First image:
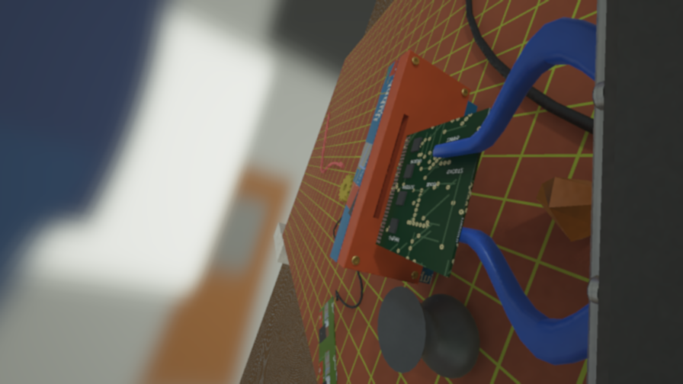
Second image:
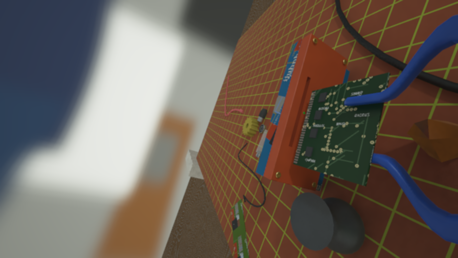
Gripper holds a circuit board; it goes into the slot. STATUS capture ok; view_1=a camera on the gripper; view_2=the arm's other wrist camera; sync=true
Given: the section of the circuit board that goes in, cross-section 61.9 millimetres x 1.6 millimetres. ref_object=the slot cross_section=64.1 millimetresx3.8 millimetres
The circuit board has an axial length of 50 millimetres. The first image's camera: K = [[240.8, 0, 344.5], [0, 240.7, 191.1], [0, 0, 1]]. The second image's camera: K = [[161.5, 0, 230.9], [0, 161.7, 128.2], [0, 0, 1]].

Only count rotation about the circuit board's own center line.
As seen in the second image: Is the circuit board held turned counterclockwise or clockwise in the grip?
clockwise

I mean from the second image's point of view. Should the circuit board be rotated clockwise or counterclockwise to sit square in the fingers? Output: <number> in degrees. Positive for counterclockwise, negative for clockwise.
+17.3

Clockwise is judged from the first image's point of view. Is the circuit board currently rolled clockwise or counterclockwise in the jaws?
clockwise

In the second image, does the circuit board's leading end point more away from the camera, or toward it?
away

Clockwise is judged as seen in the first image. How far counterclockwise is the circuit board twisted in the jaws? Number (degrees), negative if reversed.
-17.3
